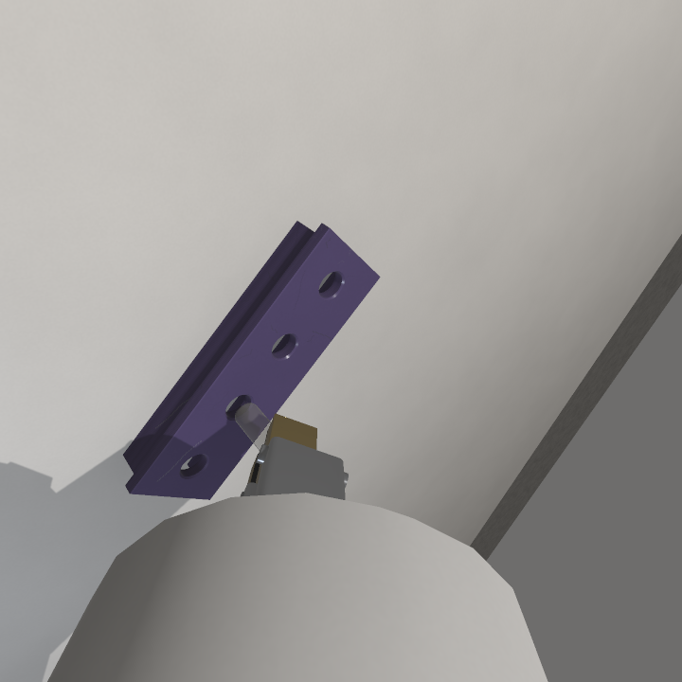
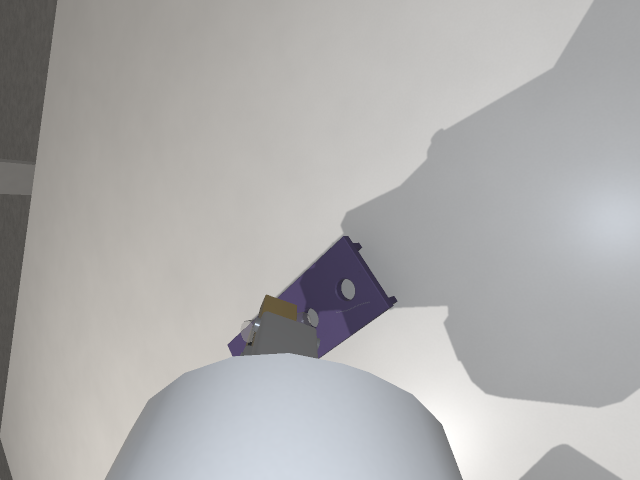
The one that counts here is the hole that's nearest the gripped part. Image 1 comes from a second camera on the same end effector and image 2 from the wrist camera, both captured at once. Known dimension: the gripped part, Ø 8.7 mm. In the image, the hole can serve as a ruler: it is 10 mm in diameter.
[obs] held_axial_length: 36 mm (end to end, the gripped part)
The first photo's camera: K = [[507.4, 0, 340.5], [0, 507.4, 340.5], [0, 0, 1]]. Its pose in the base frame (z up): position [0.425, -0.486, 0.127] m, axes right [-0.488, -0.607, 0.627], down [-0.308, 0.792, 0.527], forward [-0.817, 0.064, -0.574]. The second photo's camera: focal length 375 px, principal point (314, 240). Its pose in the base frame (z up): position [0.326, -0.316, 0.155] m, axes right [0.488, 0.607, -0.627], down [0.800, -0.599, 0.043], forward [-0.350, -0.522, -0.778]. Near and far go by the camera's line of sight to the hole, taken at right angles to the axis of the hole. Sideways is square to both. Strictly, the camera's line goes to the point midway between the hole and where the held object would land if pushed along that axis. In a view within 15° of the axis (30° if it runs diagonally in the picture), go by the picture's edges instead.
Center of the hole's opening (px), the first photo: (239, 407)
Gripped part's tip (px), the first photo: (244, 411)
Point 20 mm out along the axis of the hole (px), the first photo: (271, 444)
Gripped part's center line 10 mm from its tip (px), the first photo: (260, 431)
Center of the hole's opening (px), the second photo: (309, 318)
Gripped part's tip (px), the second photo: (305, 321)
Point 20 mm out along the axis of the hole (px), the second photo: (280, 328)
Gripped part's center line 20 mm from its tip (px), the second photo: (275, 326)
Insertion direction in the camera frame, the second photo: [0.63, -0.04, 0.78]
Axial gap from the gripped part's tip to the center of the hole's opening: 3.1 mm
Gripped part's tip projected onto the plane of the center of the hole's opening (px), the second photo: (309, 319)
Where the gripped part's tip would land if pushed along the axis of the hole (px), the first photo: (240, 406)

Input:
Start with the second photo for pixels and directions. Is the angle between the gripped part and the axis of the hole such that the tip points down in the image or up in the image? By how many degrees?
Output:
5° down

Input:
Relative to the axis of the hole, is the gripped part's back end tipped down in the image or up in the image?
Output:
Up

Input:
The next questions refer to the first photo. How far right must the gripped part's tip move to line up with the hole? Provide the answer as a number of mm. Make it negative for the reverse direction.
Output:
-0.4

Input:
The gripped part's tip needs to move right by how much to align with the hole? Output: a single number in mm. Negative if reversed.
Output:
-0.4
